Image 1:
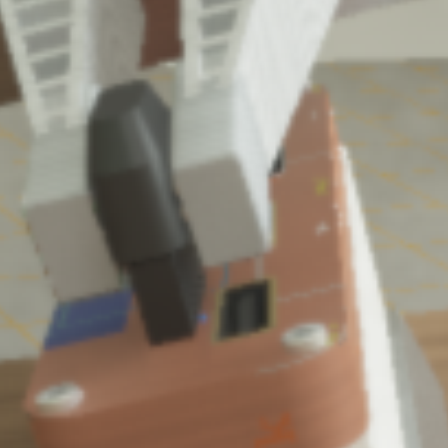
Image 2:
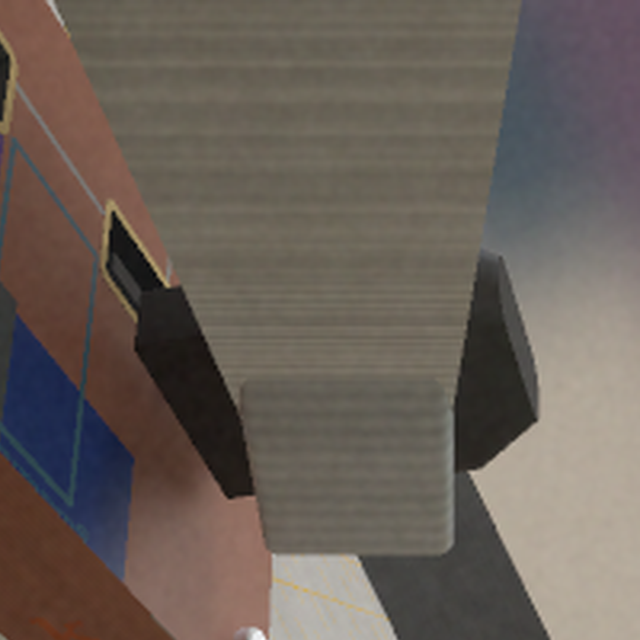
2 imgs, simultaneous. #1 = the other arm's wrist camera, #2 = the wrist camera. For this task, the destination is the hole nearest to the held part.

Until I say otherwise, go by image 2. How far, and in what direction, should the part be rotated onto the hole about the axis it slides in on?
3 degrees counterclockwise
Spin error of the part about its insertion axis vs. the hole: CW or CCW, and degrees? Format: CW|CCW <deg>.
CW 3
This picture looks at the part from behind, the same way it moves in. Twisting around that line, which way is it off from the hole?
Clockwise.
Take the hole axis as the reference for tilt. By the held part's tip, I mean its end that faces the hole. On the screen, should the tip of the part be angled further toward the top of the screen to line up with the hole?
No
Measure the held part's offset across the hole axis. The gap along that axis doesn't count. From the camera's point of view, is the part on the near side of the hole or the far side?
The near side.
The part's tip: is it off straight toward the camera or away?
Toward, by 2°.
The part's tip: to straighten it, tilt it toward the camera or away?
Away, by 2°.
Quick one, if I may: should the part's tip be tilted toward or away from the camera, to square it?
Away
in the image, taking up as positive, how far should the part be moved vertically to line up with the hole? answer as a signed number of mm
+7.2 mm
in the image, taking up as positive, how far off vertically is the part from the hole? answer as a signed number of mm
-7.2 mm
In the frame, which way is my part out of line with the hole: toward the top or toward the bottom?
bottom
